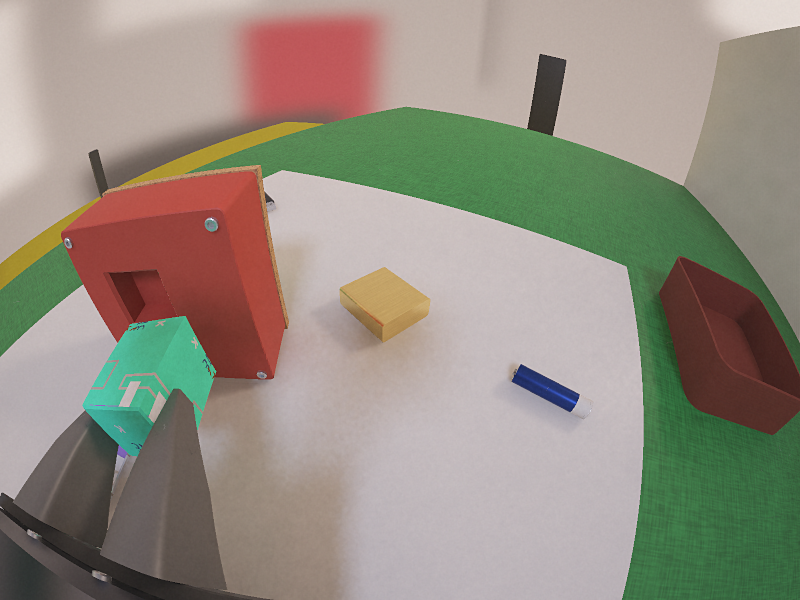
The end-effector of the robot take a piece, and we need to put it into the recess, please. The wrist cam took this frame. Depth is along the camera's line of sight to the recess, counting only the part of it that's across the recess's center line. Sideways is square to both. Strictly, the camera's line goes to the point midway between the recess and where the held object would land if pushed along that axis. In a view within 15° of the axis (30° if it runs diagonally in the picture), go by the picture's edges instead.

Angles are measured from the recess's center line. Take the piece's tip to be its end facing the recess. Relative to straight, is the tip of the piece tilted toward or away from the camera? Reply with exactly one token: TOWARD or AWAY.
AWAY
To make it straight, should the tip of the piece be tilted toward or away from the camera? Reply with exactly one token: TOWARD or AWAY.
TOWARD
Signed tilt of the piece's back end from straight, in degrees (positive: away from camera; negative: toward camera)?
-5°
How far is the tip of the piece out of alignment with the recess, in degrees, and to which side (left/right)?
2 degrees, right
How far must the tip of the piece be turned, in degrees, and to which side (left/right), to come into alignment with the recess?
2 degrees, left
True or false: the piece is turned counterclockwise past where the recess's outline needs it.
True
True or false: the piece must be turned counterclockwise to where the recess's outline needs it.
False
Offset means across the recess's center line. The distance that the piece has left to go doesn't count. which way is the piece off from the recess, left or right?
right
